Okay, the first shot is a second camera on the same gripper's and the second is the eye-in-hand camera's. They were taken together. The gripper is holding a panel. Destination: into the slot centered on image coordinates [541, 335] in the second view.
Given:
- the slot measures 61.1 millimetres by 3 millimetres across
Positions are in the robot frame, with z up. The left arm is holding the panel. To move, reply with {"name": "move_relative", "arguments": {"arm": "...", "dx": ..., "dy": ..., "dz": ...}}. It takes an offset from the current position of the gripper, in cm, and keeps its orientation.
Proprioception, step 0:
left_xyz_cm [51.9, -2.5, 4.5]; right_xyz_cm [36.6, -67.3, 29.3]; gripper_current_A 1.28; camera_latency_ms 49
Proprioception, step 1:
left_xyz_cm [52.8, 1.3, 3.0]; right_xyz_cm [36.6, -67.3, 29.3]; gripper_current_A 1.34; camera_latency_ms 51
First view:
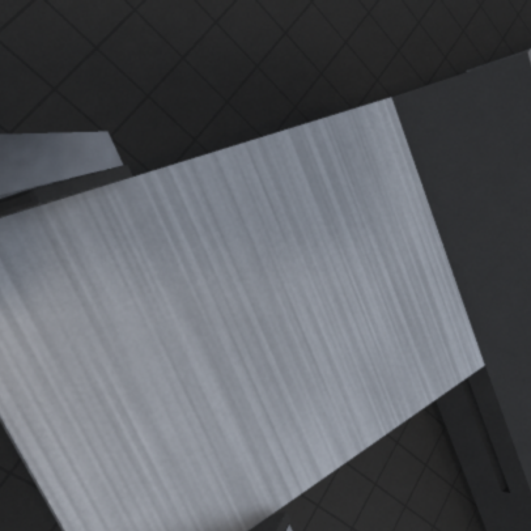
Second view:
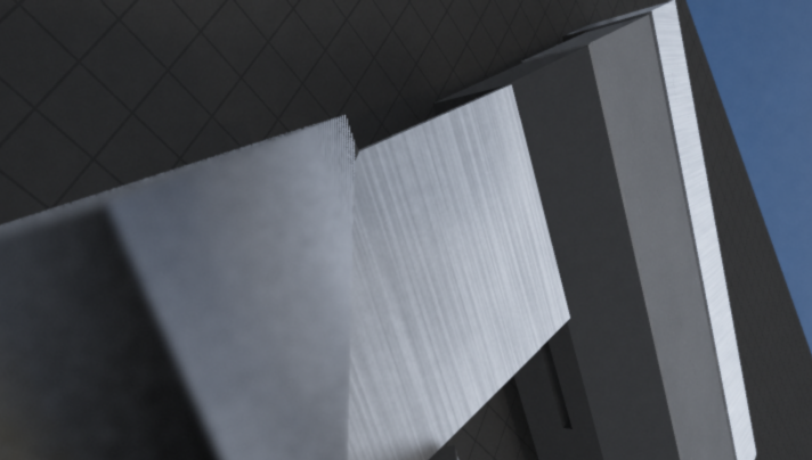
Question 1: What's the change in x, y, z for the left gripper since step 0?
[0.9, 3.8, -1.5]
